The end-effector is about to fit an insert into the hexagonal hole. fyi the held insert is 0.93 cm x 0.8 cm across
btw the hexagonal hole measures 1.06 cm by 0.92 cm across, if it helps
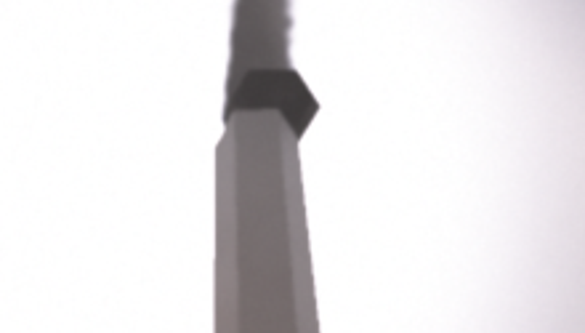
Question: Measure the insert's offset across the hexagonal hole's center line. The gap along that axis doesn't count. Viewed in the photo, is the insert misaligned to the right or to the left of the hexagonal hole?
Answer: Left
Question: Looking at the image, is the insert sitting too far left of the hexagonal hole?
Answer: Yes
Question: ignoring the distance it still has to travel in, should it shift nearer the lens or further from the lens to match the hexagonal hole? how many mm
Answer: nearer the lens, 3.0 mm
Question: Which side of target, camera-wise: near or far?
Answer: Far.
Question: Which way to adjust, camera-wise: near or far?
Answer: Near.
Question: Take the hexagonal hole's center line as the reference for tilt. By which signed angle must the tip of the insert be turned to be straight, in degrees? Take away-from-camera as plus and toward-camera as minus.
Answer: -3°
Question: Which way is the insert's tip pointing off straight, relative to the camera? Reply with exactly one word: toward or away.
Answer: away
